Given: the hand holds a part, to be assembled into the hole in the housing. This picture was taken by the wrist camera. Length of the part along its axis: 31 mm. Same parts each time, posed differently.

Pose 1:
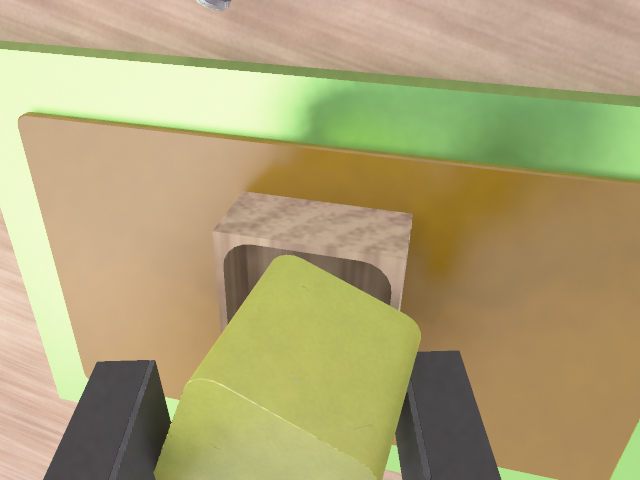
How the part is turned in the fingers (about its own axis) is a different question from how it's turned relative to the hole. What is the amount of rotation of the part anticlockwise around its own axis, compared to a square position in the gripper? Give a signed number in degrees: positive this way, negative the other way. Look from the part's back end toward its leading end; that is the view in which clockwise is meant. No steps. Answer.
-23
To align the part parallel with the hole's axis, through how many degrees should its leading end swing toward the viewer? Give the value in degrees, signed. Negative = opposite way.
-4
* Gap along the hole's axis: 3.4 mm

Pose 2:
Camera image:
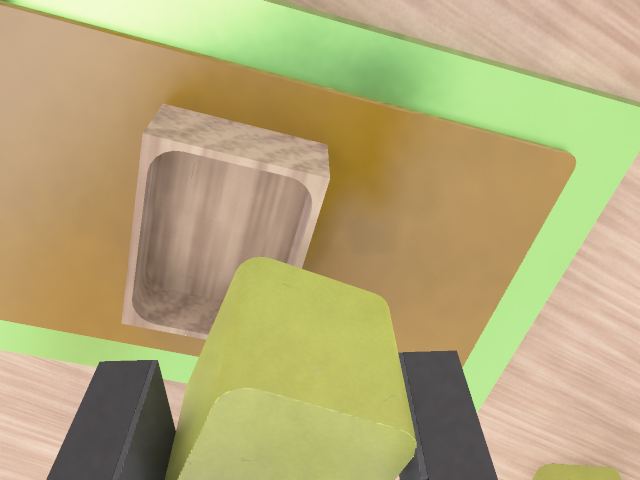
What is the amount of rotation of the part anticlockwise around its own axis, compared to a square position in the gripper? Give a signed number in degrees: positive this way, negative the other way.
-25
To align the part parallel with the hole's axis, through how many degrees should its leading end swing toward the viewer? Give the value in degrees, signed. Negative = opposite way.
0
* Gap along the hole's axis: 16.4 mm

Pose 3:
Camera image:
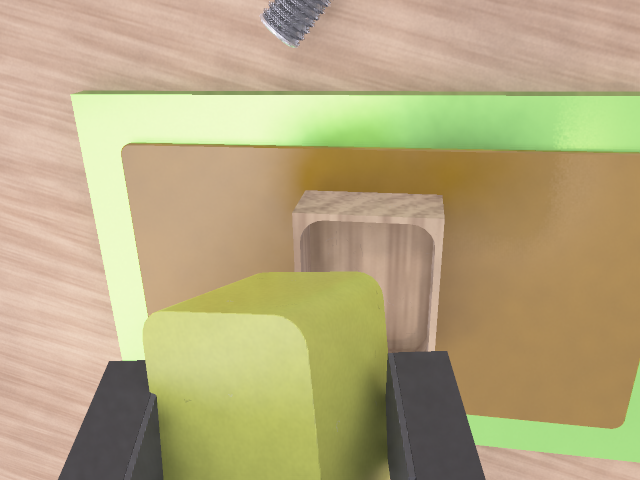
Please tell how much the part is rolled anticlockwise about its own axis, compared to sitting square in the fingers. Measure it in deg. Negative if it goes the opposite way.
4
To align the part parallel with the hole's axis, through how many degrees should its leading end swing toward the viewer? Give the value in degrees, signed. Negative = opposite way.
10
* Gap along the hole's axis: 34.1 mm

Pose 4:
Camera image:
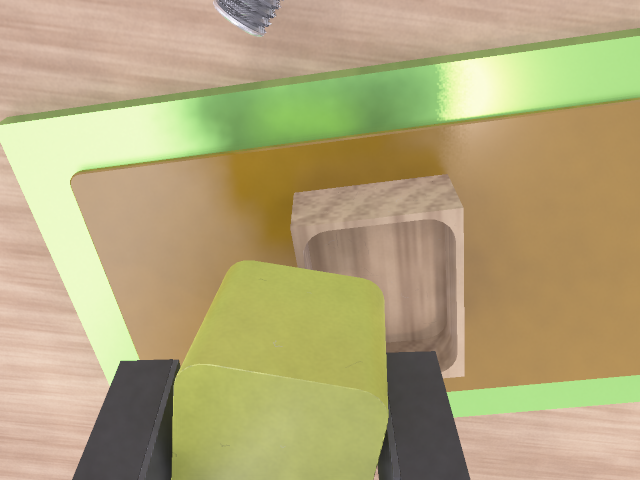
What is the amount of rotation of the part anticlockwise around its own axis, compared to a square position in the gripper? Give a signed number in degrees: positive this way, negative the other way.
-10
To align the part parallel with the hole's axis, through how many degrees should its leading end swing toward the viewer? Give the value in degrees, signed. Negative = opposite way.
5
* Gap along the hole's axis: 18.9 mm

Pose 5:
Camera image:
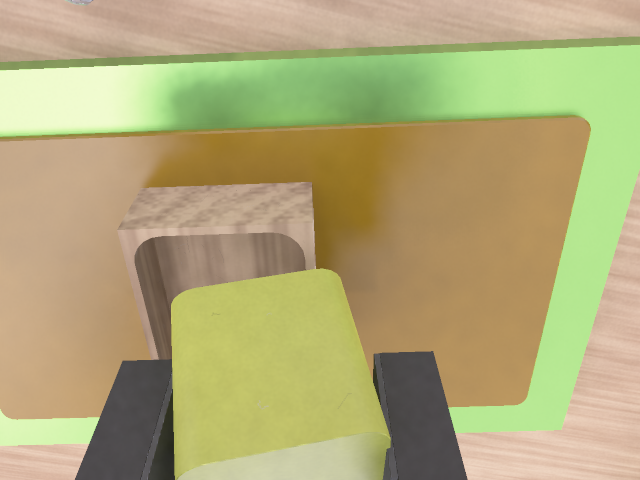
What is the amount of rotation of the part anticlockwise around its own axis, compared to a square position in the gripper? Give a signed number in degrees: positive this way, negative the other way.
-1
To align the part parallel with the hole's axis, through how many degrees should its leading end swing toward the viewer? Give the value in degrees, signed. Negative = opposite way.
-10
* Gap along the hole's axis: 7.0 mm

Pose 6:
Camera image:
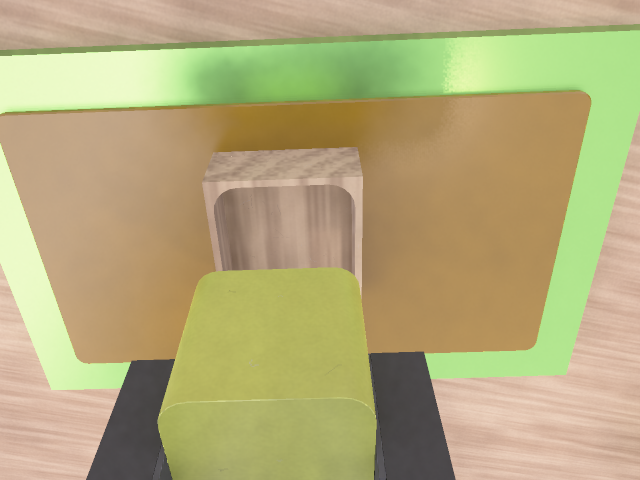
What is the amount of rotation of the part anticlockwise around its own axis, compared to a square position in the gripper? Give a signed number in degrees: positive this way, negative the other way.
0
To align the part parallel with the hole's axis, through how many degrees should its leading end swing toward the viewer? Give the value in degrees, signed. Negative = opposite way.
0
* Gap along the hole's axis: 31.5 mm

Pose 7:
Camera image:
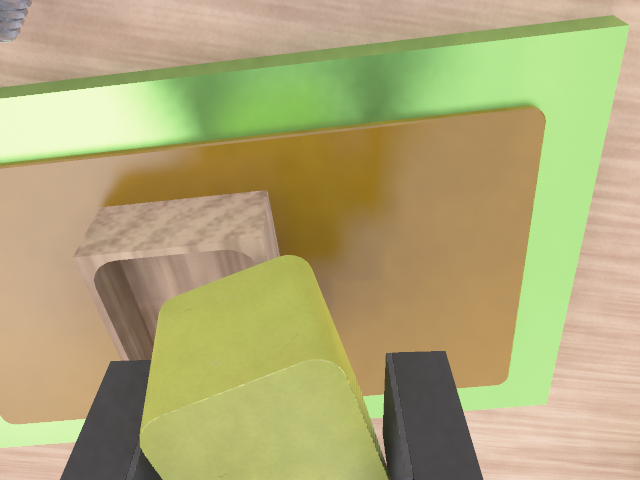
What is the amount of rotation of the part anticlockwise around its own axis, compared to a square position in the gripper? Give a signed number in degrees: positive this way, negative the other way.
17
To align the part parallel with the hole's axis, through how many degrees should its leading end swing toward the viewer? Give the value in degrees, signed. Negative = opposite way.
12
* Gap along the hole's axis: 7.3 mm
